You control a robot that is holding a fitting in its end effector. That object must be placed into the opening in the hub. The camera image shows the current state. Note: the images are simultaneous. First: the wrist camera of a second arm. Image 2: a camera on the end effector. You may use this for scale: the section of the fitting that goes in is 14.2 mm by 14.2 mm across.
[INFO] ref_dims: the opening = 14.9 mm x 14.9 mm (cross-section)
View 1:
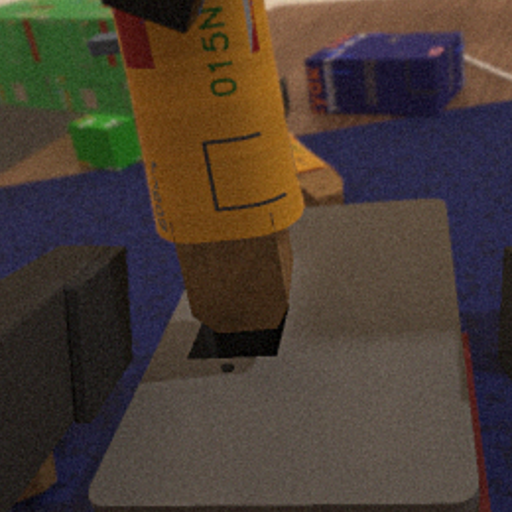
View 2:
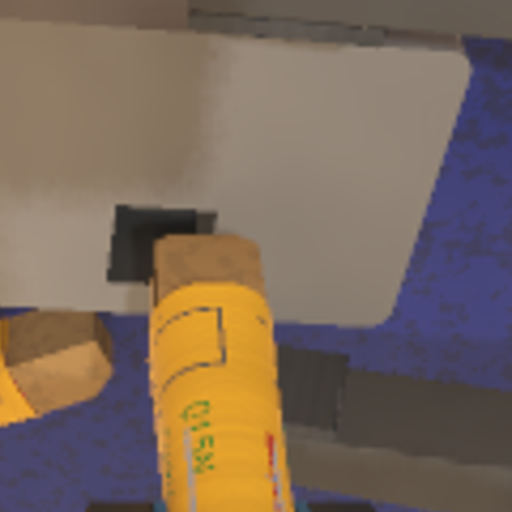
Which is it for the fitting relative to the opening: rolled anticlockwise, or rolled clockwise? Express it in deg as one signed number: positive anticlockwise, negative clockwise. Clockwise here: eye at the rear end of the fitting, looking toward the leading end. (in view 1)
4

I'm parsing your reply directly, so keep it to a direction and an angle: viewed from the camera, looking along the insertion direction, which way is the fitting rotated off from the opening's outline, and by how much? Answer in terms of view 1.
counterclockwise 4°

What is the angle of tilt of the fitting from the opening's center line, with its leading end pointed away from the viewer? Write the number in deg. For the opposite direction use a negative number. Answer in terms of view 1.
0

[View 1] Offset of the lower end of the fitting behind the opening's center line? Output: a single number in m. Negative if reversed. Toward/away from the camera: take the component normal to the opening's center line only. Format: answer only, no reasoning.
-0.0058

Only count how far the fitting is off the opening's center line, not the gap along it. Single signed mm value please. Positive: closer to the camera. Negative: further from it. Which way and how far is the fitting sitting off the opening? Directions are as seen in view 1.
5.8

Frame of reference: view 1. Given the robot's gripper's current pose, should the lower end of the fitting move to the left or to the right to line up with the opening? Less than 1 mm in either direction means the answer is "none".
Left

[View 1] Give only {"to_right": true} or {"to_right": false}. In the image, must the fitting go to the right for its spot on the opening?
{"to_right": false}

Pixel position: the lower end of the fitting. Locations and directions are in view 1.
(250, 314)

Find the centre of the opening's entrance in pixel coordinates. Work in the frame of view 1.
(240, 330)

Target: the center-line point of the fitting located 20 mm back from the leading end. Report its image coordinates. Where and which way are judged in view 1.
(227, 199)

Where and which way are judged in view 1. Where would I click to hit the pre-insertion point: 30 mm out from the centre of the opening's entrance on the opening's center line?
(205, 165)

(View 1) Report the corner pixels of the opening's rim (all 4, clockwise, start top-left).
(207, 308), (289, 304), (277, 356), (186, 359)

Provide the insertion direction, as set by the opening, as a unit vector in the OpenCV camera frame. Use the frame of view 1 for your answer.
[0.13, 0.87, 0.47]

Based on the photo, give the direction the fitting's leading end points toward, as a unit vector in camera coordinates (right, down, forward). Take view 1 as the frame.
[0.13, 0.87, 0.47]

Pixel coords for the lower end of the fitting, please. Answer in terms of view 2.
(200, 258)

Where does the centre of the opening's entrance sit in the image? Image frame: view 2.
(160, 247)

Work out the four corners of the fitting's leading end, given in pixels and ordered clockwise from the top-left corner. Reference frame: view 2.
(170, 233), (234, 233), (229, 282), (166, 282)

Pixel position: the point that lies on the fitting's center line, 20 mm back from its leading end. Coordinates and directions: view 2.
(210, 356)

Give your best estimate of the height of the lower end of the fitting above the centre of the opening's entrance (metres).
0.0064

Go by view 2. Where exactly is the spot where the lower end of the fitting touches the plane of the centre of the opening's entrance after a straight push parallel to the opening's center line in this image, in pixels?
(197, 229)

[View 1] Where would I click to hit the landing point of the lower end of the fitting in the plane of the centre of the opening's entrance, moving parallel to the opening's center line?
(257, 347)

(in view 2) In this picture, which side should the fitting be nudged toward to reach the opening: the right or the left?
It should be nudged toward the left.

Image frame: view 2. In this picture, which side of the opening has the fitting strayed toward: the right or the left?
It has strayed toward the right.
